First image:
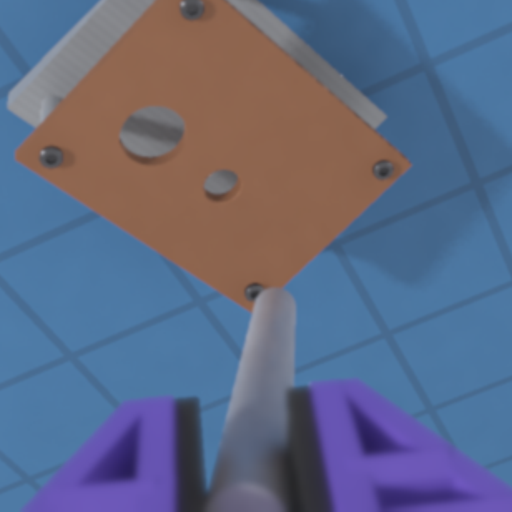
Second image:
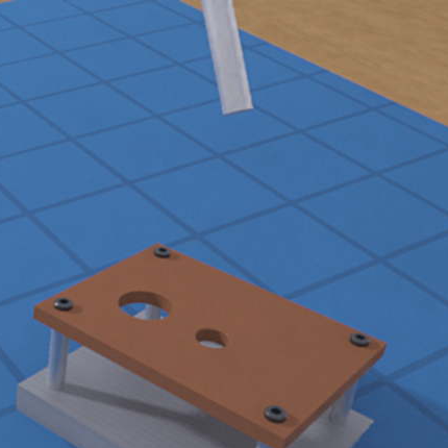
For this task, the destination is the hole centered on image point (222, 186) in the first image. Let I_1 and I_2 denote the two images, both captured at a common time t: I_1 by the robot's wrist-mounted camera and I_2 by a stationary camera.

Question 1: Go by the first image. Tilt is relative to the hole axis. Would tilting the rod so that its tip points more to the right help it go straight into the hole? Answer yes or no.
no
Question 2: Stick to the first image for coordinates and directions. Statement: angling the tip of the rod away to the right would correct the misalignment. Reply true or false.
false
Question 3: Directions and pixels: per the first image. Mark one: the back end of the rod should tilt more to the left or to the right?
right
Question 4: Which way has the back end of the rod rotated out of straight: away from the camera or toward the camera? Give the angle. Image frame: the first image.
Toward the camera, 30.5°
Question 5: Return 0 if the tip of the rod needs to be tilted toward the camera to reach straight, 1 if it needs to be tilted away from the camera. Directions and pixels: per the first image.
0
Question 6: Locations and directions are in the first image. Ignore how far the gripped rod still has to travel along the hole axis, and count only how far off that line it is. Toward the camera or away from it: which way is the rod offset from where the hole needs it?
Toward
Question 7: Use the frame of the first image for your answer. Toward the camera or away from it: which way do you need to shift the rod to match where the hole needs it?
Away
